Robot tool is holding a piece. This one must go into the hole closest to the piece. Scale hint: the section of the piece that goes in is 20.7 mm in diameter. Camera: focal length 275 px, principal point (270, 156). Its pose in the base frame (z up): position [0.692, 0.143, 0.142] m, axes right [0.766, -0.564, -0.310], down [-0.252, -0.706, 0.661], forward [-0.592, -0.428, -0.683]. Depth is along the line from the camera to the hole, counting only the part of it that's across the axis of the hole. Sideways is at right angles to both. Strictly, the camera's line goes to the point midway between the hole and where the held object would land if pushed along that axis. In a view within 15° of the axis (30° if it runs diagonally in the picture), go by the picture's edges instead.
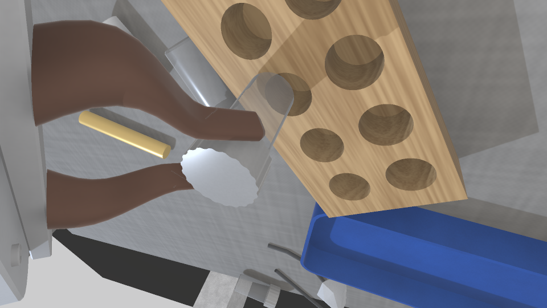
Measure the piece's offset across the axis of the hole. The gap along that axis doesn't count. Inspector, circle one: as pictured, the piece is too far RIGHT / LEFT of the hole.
Left
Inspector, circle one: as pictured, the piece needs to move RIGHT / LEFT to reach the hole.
Right
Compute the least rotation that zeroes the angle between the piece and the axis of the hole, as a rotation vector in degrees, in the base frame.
[0, 0, 0]
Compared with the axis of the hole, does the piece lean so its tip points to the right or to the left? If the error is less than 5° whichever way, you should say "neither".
neither
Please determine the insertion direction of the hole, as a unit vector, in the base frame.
[0.00, 0.00, -1.00]
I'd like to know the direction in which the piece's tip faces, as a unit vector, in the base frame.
[0.00, 0.00, -1.00]
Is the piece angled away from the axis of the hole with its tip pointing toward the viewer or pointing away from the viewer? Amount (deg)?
0°
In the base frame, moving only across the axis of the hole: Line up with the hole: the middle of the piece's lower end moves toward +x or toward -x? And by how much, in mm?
4.6 mm +x
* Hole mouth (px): (287, 95)
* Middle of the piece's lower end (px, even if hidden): (271, 93)
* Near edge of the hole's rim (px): (299, 76)
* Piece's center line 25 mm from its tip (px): (251, 127)
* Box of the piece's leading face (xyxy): [251, 73, 292, 111]
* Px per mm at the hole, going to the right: 2.3
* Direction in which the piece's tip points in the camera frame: [0.31, -0.66, 0.68]
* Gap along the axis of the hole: 2.4 mm
